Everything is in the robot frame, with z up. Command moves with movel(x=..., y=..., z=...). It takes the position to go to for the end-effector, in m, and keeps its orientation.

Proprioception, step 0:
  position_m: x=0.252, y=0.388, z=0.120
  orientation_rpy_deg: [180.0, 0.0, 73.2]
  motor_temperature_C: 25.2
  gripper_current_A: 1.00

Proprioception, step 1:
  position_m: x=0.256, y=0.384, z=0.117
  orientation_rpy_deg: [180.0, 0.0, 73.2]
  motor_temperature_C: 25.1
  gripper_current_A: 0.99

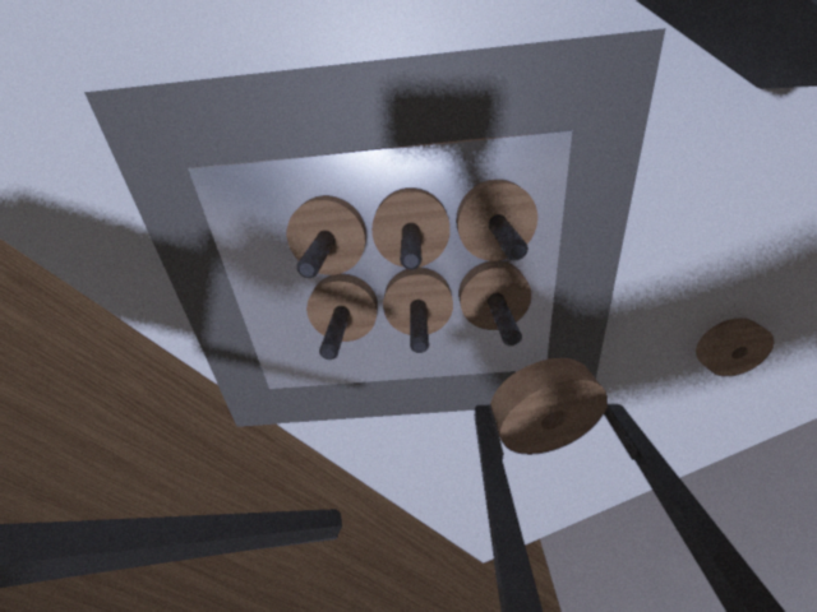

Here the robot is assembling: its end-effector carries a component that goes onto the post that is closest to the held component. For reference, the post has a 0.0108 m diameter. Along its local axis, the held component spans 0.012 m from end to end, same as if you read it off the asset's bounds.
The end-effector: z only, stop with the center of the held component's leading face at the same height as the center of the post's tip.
movel(x=0.256, y=0.384, z=0.073)
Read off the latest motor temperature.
25.1 C
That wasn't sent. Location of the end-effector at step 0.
x=0.252, y=0.388, z=0.120
